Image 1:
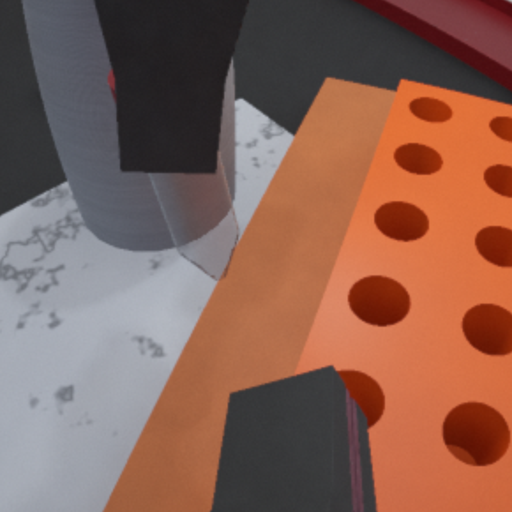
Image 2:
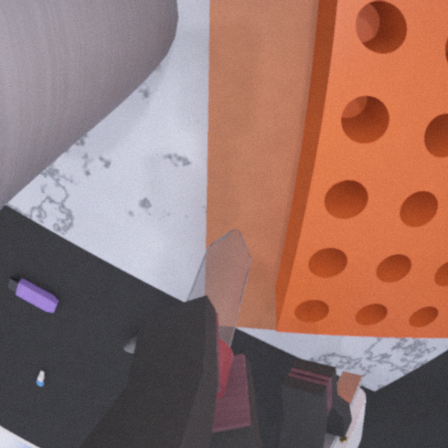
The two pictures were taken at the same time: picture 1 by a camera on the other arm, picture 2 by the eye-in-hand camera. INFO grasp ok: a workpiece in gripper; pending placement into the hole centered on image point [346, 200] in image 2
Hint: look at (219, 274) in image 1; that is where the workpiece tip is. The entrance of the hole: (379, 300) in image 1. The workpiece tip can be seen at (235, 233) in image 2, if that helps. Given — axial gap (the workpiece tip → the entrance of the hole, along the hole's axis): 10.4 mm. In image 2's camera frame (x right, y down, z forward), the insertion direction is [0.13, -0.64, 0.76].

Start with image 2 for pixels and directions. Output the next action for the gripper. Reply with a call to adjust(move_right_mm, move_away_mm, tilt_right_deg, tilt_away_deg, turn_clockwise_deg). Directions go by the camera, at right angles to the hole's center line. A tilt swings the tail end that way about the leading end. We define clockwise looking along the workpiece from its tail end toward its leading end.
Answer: adjust(46.0, -1.6, 8, 0, 0)
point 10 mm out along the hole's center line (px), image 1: (384, 278)
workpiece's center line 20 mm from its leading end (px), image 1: (203, 224)
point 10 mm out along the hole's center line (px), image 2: (351, 214)
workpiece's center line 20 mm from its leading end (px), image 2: (225, 267)
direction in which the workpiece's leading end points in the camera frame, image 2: [0.26, -0.64, 0.72]
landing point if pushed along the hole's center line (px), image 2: (237, 218)
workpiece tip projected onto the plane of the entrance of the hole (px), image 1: (221, 297)
